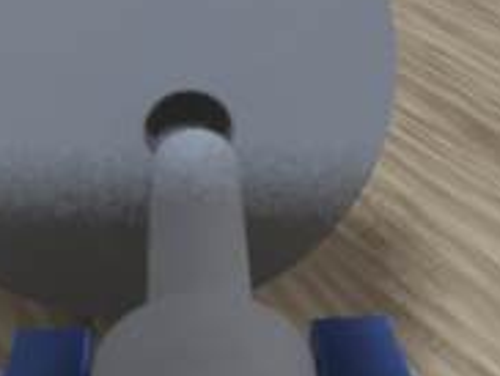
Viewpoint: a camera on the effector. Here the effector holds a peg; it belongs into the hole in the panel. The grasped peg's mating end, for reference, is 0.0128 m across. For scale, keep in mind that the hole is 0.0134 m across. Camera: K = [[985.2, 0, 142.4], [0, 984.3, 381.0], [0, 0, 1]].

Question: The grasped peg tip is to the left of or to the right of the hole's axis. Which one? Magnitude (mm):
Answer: 1 mm right
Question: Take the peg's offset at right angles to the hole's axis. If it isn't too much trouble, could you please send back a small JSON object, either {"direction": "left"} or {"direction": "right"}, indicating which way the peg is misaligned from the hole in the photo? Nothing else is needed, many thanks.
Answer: {"direction": "right"}
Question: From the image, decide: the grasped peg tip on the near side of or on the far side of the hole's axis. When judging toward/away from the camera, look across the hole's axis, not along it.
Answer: Far side
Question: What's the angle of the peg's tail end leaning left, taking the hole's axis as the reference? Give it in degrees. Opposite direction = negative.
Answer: 0
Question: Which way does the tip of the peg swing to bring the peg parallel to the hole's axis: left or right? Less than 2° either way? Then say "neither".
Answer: neither
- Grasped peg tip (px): (194,168)
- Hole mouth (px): (188,134)
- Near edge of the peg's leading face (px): (193,128)
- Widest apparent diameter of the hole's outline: 87 px
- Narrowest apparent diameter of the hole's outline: 79 px
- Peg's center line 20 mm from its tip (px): (197,243)
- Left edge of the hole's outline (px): (144,136)
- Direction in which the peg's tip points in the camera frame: [0.02, -0.66, 0.75]
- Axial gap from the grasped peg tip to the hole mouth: 9 mm
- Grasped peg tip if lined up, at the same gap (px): (188,161)
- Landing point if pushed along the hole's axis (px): (193,141)
